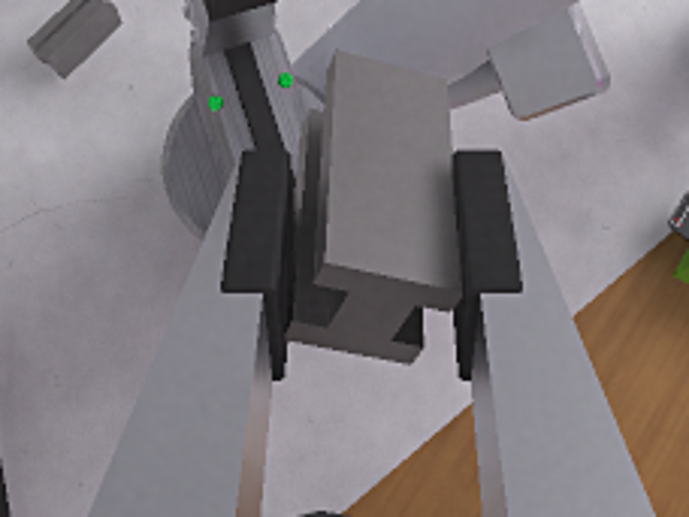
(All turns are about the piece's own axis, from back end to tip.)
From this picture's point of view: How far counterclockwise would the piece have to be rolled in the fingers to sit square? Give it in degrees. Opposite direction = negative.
20
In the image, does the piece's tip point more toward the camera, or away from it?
away
